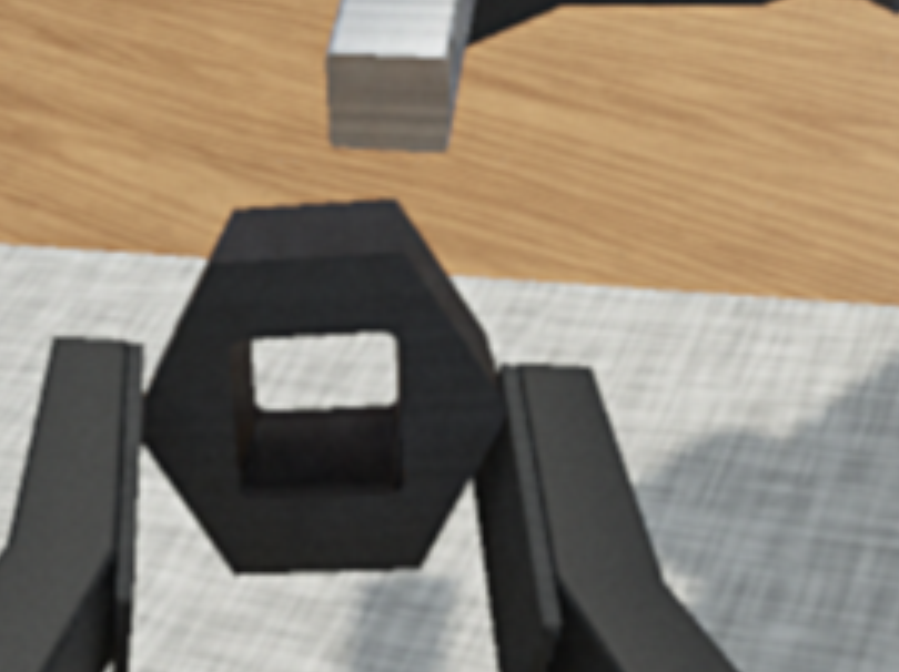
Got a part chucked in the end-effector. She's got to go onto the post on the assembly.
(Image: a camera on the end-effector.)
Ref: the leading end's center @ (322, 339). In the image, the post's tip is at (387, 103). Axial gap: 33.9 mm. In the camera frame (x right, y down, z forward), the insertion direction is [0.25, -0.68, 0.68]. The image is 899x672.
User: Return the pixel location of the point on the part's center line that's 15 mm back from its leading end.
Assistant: (319, 377)
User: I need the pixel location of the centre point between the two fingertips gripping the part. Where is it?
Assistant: (312, 412)
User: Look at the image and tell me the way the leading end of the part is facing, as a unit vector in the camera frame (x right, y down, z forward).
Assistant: [0.15, -0.21, 0.97]
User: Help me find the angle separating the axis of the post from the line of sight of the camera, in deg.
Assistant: 38
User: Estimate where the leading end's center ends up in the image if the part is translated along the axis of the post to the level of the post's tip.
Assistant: (372, 116)
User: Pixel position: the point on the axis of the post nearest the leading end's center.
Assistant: (339, 327)
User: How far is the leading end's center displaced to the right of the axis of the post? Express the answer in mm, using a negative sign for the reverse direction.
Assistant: -1
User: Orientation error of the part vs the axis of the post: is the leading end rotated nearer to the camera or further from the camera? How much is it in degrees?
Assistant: 33 degrees further
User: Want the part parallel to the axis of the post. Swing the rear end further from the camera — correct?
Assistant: Yes
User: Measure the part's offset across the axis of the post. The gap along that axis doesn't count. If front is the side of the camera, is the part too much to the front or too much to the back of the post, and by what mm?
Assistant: Too much to the back, 2 mm.
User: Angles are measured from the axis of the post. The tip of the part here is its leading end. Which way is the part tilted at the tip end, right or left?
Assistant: Left
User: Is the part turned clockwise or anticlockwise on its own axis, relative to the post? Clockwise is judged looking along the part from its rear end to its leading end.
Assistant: Anticlockwise
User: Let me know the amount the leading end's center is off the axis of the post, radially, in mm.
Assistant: 2
